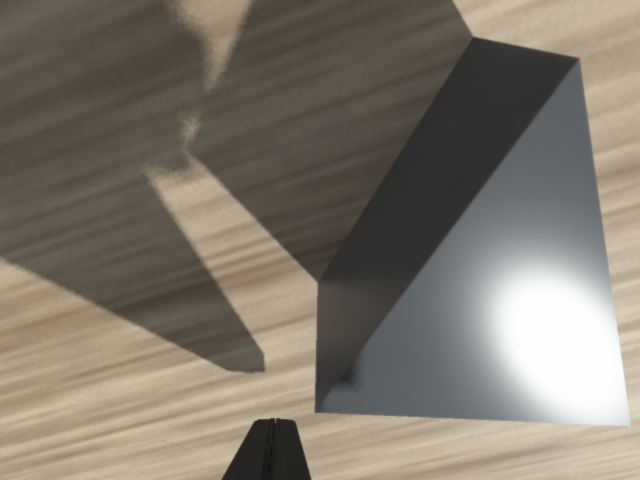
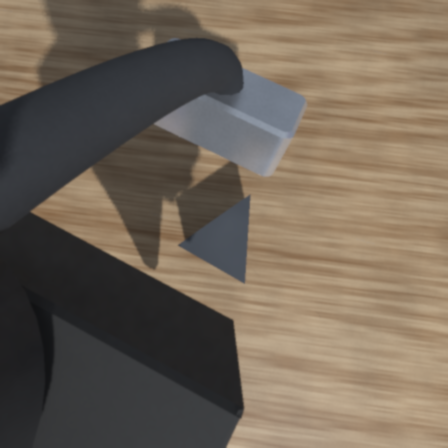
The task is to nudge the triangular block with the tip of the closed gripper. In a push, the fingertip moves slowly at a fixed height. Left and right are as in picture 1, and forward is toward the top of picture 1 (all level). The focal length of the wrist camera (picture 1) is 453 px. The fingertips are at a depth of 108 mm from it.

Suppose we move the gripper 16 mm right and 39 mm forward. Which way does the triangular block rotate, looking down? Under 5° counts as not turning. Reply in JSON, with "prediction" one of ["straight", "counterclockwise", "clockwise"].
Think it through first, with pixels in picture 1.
The push goes from [275, 425] to [344, 286].
In picture 1, it goes mostly up.
The center of mass is at [463, 262]. Projected to the push's height, it's at [452, 242].
The push's line passes left of the center of mass.
Pushing up, left of the center of mass, turns it clockwise.
Answer: {"prediction": "clockwise"}
